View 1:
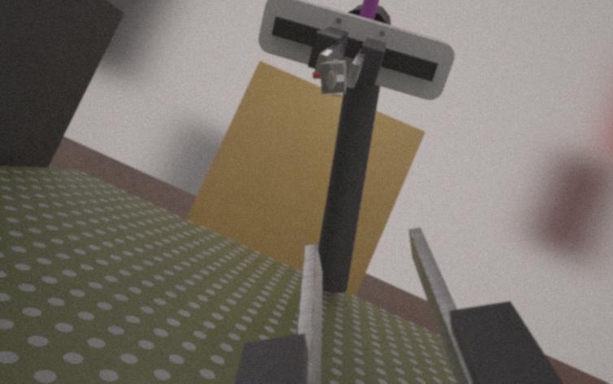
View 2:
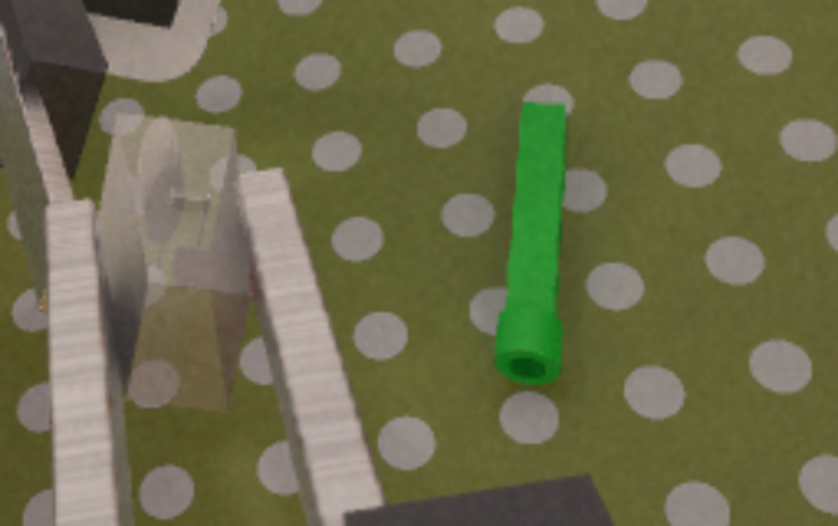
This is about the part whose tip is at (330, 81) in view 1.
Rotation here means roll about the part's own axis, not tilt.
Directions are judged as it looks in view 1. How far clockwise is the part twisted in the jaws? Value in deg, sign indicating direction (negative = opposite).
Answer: -18

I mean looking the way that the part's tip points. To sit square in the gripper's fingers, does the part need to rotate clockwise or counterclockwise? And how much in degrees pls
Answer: 18 degrees counterclockwise

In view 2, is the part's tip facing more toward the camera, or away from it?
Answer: away
